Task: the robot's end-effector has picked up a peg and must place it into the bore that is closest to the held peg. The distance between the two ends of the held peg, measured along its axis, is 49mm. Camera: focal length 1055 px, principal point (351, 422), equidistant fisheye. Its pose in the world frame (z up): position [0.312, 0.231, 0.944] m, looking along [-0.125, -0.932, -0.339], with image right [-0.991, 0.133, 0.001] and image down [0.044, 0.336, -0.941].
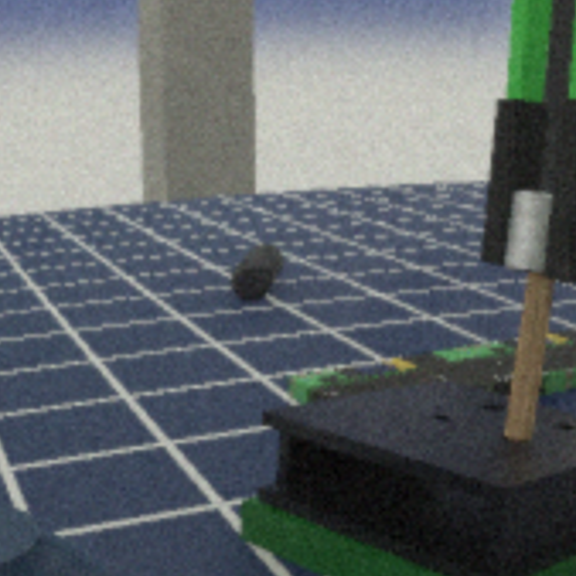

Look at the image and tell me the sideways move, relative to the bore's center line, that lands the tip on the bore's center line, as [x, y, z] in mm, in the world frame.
[-0.8, -2.9, -0.3]

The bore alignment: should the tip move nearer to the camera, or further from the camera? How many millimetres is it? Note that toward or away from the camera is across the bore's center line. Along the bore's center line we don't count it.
Can't tell exactly from this view: somewhere between 6.0 mm nearer and 6.0 mm further. A closer look or another angle would help.

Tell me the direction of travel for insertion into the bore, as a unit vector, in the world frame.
[0.10, 0.08, -0.99]

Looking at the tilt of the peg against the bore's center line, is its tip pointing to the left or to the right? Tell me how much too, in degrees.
Left, 1°

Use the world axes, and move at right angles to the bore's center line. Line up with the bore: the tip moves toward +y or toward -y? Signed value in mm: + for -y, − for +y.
2.9

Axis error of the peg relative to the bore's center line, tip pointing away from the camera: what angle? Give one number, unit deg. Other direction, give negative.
-5

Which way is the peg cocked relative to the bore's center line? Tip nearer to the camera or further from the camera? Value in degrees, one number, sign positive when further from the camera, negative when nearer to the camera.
-5
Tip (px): (517, 441)
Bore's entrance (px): (516, 439)
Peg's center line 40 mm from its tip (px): (546, 243)
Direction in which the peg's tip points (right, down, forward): [-0.13, 0.98, 0.17]
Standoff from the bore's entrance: 0.3 mm
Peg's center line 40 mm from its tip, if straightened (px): (541, 243)
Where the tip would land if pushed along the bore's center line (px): (516, 442)
